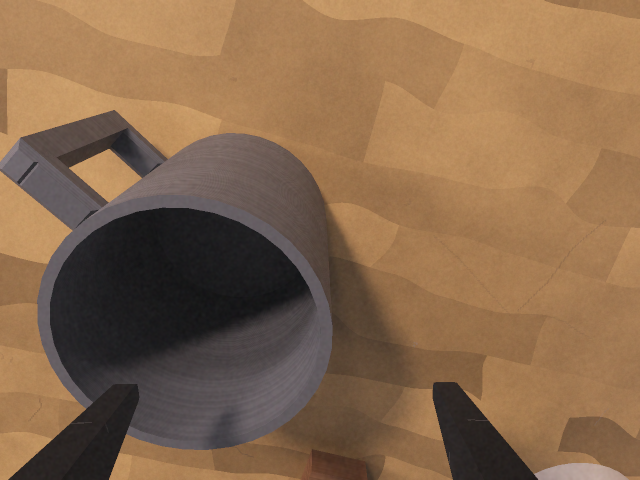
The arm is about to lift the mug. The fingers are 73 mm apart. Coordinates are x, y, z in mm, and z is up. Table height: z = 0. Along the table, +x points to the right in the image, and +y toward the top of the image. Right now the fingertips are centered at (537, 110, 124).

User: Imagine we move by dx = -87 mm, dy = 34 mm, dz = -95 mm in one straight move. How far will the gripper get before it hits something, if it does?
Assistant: About 37 mm

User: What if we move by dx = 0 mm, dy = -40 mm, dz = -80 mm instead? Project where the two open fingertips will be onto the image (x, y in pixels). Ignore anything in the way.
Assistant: (213, 346) and (384, 346)

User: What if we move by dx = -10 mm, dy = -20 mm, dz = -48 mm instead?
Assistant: (164, 349) and (371, 348)

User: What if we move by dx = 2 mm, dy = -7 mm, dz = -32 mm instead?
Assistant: (182, 343) and (414, 342)

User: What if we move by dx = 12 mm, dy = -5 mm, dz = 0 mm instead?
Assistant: (190, 406) and (480, 404)

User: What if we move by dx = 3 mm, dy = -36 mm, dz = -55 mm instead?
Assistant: (208, 375) and (401, 374)

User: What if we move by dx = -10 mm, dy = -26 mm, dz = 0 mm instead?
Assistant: (113, 472) and (386, 470)
